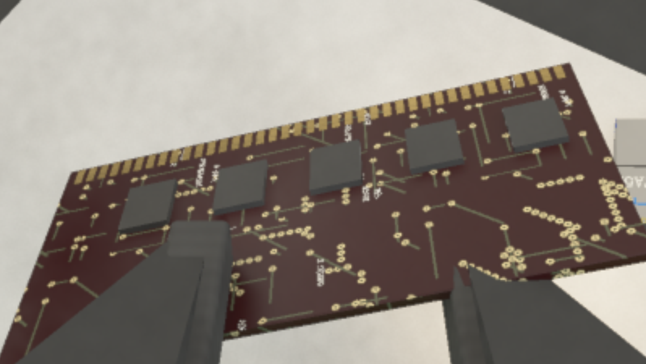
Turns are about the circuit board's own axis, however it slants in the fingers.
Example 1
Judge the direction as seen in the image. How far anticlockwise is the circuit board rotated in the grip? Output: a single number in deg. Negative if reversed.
14
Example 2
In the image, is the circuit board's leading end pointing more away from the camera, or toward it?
Away
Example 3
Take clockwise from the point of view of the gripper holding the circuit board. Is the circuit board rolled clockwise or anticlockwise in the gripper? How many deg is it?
14 degrees anticlockwise
